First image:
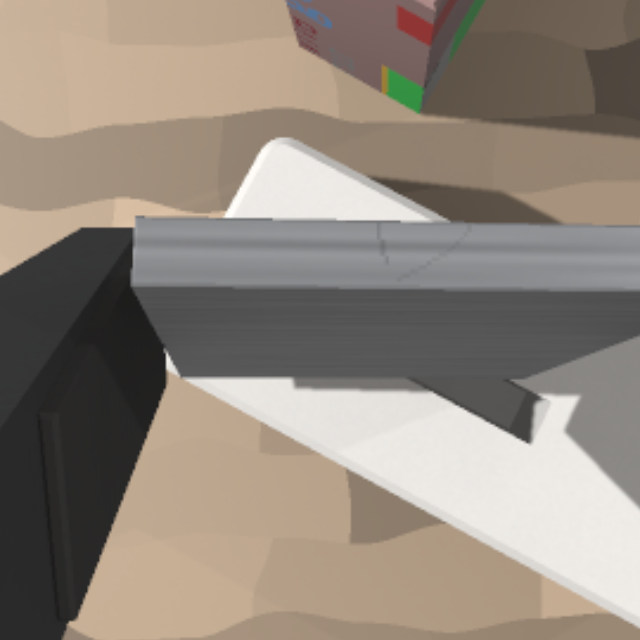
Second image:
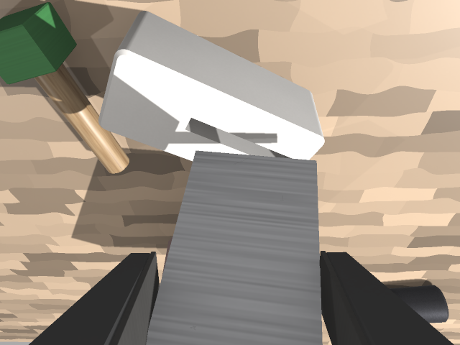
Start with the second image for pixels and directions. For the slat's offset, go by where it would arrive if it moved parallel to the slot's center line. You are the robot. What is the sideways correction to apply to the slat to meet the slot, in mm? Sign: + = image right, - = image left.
-5 mm
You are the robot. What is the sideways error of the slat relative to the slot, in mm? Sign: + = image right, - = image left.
+5 mm
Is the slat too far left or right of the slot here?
right
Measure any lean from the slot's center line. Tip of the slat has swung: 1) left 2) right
2
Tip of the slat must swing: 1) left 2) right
1
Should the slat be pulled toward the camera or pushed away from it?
pushed
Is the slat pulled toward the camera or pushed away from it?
pulled
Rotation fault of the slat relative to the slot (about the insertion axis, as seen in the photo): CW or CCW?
CCW
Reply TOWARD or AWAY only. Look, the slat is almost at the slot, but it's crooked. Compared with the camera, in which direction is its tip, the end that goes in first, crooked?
TOWARD
